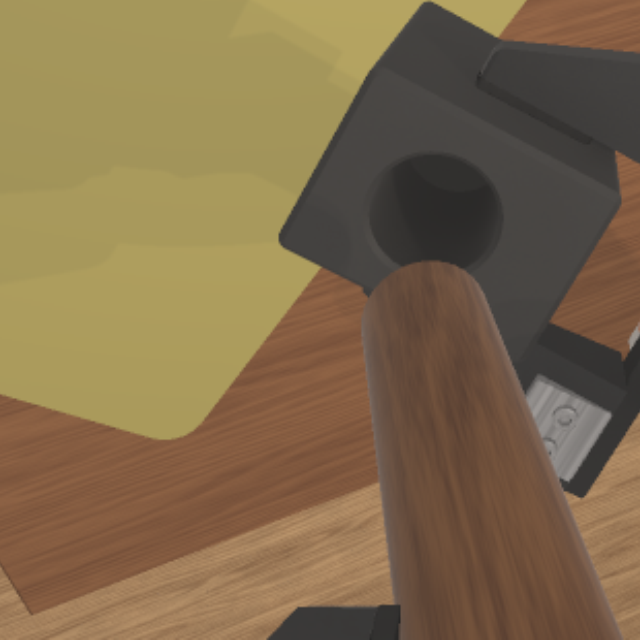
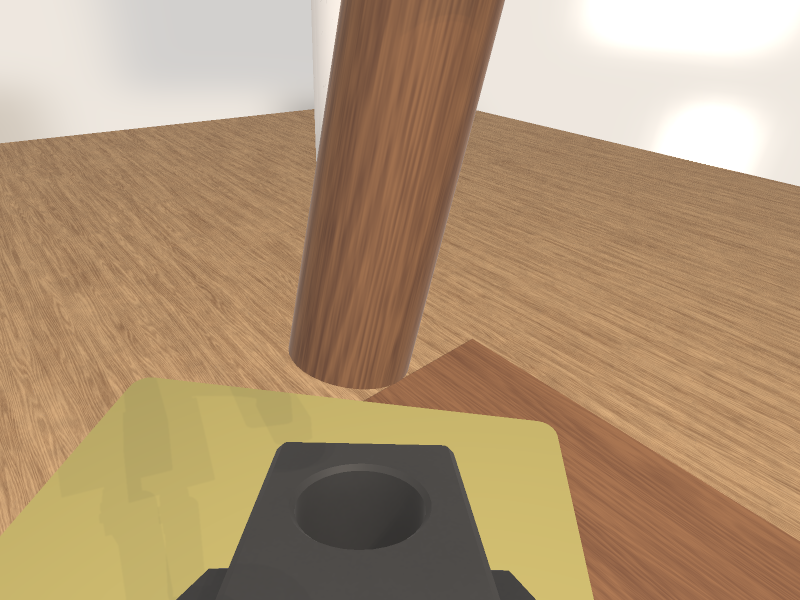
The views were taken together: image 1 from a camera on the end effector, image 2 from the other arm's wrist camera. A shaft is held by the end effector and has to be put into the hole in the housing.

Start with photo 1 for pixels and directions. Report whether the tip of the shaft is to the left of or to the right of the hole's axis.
right
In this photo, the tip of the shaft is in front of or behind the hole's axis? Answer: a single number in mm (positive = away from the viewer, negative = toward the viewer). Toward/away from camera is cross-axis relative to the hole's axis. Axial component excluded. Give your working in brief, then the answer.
Photo 1: tip at (425, 320), hole at (433, 217)
Photo 2: tip at (349, 354), hole at (361, 500)
Let g be the gap along the axis, d the offset away from photo 1's camera, and s the offset to the right in photo 1
s ≈ 3.6 mm
In photo 1 it looks 14.1 mm out along the axis: 0.41 g + 0.91 d - 0.02 s = 14.1
In photo 2 it looks 20.3 mm out along the axis: 0.83 g - 0.11 d - 0.54 s = 20.3
Solving: g = 27.2 mm, d = 3.3 mm
Answer: +3.3
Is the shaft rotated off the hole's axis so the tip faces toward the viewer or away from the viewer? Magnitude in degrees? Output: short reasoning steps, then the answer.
Tip at (425, 320)
50 mm back along its center line: (484, 548)
If it were straight, that would be at (349, 582)
The difference has a component of 51.4 px toward the viewer
At about 9.04 px/mm, that's 51.4 / 9.04 = 5.7 mm
Its back end leans asin(5.7 / 50) = 7° that way, so its tip points away from the viewer
Answer: 7 degrees away
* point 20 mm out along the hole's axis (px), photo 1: (414, 271)
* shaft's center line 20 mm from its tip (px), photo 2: (376, 226)
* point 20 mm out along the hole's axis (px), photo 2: (365, 389)
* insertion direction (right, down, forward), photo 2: [-0.05, 0.98, 0.19]
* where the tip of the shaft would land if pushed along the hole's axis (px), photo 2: (344, 516)
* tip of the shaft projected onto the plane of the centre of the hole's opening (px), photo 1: (448, 241)
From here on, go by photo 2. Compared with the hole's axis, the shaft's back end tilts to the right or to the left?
right
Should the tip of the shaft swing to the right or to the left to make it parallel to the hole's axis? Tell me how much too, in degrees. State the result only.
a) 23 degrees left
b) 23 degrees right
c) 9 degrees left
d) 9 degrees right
d
